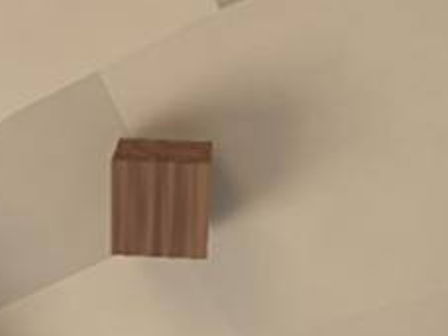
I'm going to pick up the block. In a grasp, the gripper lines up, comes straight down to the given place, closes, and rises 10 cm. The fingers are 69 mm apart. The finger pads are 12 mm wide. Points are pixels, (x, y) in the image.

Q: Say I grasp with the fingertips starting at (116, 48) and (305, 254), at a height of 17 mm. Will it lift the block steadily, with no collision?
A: No
